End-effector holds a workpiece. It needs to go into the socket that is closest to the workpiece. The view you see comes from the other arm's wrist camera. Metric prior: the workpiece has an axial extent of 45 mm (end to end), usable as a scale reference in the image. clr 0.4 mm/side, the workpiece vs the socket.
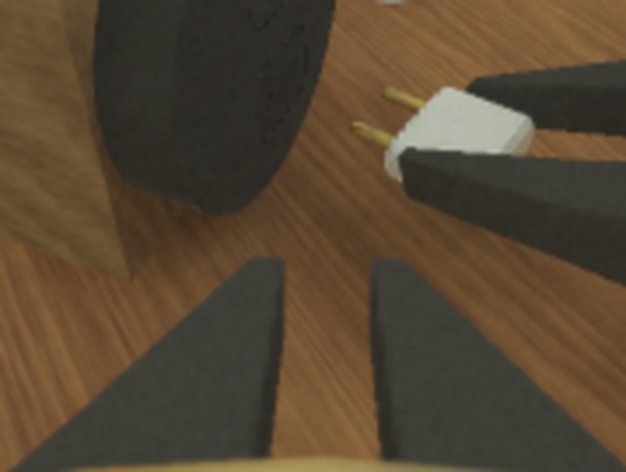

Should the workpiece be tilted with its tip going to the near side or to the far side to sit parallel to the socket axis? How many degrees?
9° to the near side

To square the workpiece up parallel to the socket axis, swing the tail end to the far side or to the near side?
Far side

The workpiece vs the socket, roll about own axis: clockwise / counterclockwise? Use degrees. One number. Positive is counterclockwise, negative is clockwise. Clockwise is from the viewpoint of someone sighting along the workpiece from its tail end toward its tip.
-1

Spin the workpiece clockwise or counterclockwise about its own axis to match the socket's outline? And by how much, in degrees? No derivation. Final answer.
1° counterclockwise

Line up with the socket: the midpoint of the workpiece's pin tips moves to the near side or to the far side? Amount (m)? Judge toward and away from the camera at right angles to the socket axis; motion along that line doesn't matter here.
Hard to tell from this view: probably between 0.0130 m to the near side and 0.0010 m to the far side. A closer look or another angle would help.

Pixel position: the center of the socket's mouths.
[282, 82]

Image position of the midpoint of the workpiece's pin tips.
[369, 110]

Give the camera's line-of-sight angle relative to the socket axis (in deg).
70

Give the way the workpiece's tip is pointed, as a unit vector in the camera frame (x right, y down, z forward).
[-0.82, -0.38, 0.42]

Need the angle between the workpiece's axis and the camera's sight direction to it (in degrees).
67

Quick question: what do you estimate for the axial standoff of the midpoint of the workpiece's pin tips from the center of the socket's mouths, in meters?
0.0283

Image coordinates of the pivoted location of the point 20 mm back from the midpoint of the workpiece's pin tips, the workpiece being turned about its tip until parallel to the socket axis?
[434, 126]

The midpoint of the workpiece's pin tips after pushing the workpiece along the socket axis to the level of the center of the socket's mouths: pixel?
[282, 87]
